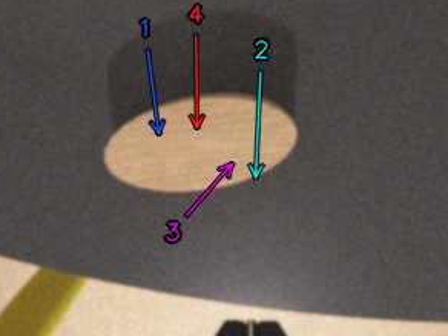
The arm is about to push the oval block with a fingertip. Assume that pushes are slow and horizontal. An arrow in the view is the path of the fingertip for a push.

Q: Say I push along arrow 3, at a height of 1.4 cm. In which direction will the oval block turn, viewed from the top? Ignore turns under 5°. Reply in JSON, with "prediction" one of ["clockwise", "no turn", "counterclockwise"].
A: {"prediction": "counterclockwise"}
